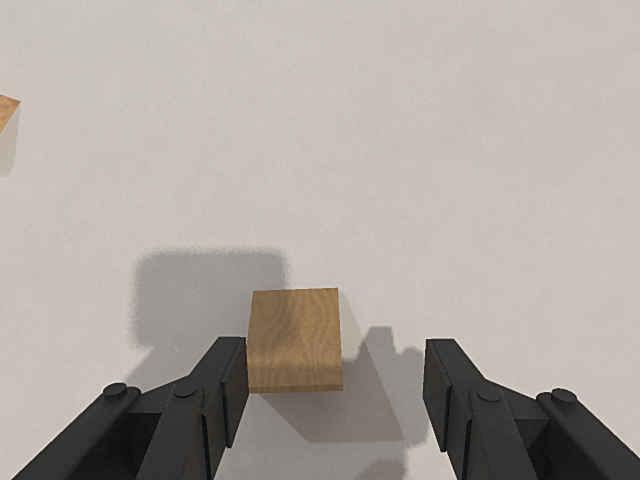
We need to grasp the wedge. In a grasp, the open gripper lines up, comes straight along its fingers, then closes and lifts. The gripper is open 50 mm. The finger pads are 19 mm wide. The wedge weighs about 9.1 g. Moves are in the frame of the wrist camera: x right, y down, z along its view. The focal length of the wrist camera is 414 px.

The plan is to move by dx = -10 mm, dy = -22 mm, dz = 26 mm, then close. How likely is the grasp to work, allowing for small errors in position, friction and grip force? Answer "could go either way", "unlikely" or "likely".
unlikely

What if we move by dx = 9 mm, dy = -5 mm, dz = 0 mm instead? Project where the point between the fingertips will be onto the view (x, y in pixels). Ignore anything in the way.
(367, 350)

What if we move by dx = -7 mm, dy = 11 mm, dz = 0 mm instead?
(310, 405)

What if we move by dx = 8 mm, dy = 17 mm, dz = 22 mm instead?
(355, 397)

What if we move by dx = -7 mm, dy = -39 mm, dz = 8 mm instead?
(309, 231)

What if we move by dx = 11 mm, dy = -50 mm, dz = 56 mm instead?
(357, 206)

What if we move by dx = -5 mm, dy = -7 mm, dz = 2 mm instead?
(317, 340)

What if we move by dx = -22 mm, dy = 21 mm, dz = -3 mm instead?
(254, 445)
